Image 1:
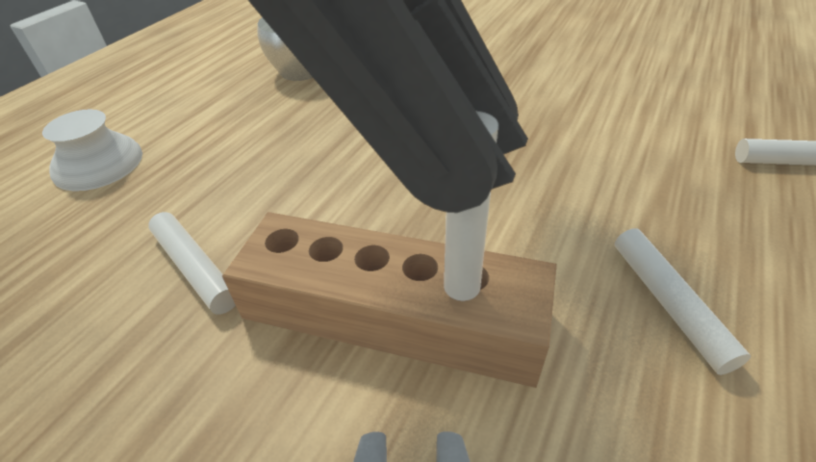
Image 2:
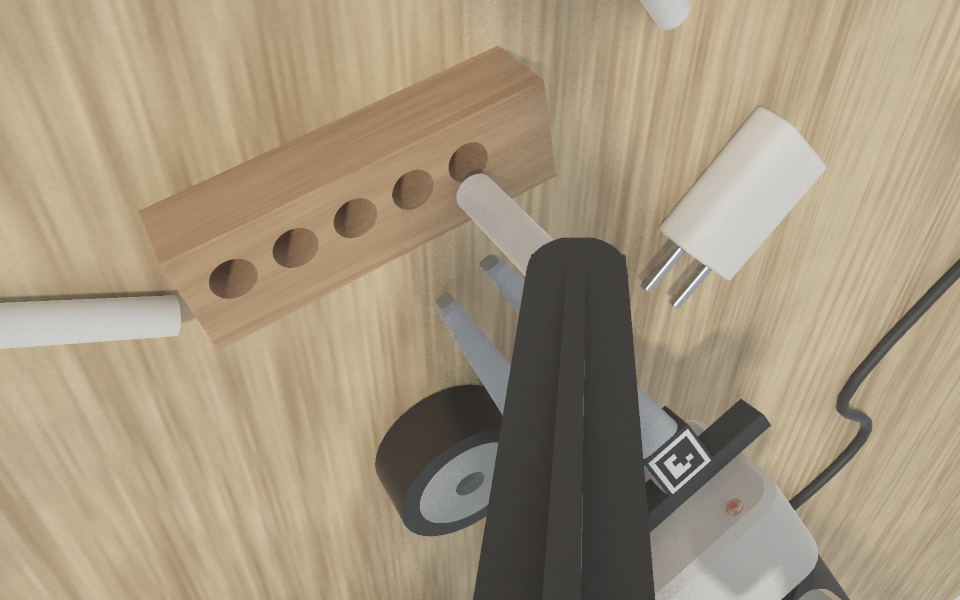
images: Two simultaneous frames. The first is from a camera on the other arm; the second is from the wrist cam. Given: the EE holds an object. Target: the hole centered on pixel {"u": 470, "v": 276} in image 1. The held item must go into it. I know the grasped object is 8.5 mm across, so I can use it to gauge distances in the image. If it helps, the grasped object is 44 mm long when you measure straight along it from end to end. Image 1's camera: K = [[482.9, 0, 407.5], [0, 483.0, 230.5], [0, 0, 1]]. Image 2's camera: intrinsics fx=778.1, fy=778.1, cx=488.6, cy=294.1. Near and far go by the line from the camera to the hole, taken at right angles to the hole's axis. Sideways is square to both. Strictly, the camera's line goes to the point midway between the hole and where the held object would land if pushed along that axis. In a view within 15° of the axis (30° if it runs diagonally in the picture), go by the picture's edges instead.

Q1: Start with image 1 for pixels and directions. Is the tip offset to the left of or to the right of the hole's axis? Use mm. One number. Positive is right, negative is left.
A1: -1.9
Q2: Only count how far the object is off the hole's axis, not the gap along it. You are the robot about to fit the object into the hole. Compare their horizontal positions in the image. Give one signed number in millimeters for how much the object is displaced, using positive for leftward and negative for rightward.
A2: +1.9 mm
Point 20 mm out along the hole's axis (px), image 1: (475, 217)
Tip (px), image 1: (462, 286)
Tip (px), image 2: (474, 192)
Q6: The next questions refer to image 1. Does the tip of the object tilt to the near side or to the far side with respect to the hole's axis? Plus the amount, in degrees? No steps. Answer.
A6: 0 degrees
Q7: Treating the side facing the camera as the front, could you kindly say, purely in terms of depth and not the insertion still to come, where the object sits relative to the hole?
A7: In front of it
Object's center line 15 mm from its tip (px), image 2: (512, 230)
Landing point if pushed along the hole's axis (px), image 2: (468, 185)
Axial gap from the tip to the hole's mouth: 2.7 mm
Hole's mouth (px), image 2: (468, 162)
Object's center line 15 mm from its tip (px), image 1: (465, 241)
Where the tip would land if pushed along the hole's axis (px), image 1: (461, 293)
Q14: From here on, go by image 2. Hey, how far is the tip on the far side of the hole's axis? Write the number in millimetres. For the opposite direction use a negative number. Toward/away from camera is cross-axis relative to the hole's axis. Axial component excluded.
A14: 4.5
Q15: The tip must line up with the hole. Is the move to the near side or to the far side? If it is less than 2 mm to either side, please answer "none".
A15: Near side
